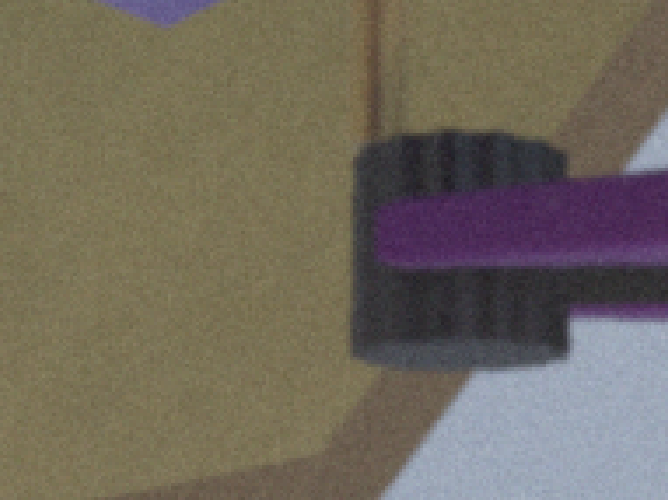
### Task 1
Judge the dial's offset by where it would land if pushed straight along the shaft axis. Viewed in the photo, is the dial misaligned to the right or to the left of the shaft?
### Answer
Right
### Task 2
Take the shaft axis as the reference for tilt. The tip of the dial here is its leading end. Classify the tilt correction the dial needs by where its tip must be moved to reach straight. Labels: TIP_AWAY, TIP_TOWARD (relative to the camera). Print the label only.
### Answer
TIP_TOWARD
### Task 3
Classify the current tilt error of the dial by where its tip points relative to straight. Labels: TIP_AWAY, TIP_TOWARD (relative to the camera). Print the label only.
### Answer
TIP_AWAY
